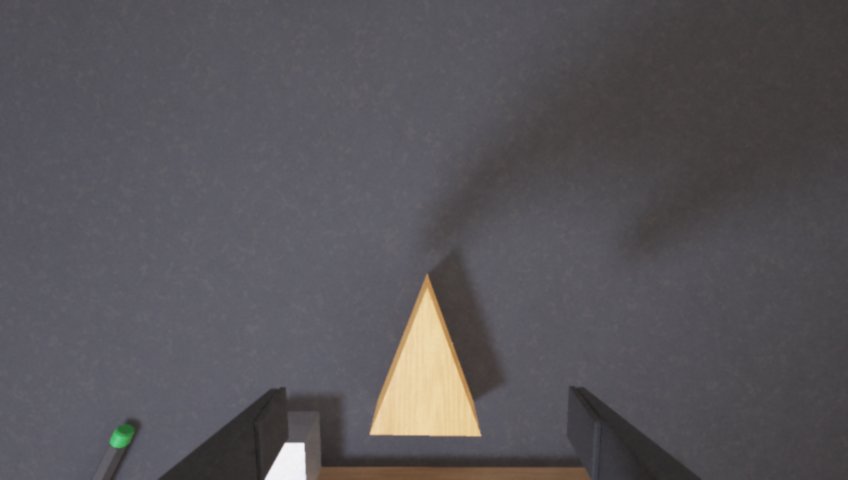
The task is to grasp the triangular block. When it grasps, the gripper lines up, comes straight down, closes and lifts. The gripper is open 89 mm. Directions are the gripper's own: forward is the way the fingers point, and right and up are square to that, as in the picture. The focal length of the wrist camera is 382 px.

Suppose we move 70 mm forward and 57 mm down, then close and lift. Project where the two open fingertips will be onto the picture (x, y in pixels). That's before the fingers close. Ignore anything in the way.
[341, 436] and [512, 435]

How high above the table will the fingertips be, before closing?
13 mm

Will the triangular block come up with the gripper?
No.
